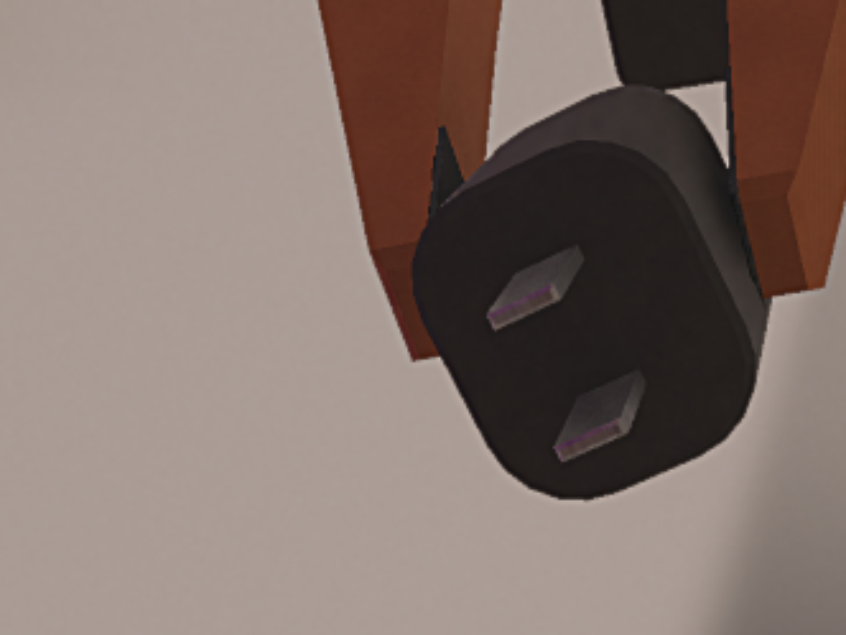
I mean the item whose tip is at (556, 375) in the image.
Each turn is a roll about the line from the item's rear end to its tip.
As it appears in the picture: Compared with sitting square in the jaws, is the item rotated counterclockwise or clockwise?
counterclockwise
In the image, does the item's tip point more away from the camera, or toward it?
toward
